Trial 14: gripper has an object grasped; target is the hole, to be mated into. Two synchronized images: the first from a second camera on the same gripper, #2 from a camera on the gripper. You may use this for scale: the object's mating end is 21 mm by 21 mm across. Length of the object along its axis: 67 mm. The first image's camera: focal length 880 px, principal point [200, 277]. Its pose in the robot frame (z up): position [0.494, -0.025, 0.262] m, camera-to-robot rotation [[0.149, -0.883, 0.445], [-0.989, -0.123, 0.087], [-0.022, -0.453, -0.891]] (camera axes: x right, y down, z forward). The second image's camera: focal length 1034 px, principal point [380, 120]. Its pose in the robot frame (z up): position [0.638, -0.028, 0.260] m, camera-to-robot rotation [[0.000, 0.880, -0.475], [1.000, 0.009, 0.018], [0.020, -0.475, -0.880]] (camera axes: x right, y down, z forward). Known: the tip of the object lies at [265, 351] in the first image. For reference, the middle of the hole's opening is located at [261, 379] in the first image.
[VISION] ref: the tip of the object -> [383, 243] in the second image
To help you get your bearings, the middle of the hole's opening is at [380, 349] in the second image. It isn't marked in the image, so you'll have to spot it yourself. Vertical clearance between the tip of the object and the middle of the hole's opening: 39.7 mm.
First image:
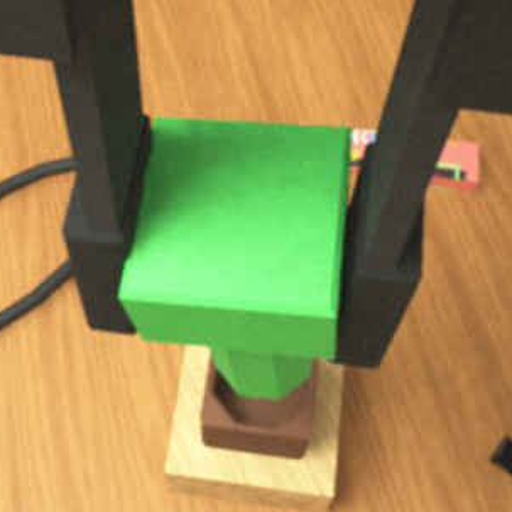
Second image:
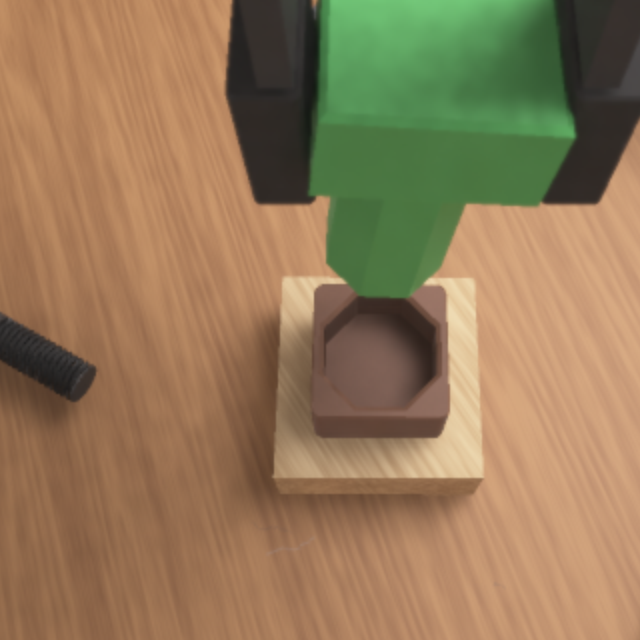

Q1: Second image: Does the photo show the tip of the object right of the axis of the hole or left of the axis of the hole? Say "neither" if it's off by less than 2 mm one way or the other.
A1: neither

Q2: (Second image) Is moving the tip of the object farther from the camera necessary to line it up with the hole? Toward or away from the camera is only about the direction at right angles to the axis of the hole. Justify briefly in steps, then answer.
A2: The second image: lower end at [383, 243], hole at [380, 349]
The first image: lower end at [265, 351], hole at [261, 379]
Let g be the gap along the axis, d the offset away from the second image's camera, and s the offset to the right in the second image
s ≈ -0.8 mm
In the second image it looks 18.8 mm out along the axis: 0.27 g + 0.96 d + 0.01 s = 18.8
In the first image it looks 6.1 mm out along the axis: 0.35 g - 0.93 d + 0.07 s = 6.1
Solving: g = 39.9 mm, d = 8.4 mm
So: no

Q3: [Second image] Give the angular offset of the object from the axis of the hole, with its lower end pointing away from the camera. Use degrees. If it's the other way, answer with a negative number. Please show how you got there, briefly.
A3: If it were straight, the object would be seen about 22° from end-on
It's seen about 26° from end-on
Its upper end leans 26 - 22 = 4° farther from the camera, so its lower end points closer to the camera
So: -4

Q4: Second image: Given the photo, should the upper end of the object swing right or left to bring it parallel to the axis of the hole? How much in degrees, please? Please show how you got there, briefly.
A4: Lower end at [383, 243]
50 mm back along its center line: [425, 92]
If it were straight, that would be at [391, 112]
The difference has a component of 32.3 px right
At about 7.06 px/mm, that's 32.3 / 7.06 = 4.6 mm
Its upper end leans asin(4.6 / 50) = 5° that way, so its lower end points left
So: left, 5°
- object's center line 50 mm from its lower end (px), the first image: [246, 254]
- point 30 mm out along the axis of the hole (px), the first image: [266, 334]
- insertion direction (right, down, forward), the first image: [0.02, 0.45, 0.89]
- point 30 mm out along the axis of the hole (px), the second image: [383, 304]
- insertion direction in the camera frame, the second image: [-0.02, 0.48, 0.88]
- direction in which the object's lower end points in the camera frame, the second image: [-0.12, 0.53, 0.84]
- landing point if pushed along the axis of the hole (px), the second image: [379, 311]
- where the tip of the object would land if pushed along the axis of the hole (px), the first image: [258, 409]

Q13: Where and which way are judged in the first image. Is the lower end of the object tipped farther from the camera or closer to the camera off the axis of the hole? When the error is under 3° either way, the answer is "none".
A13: farther
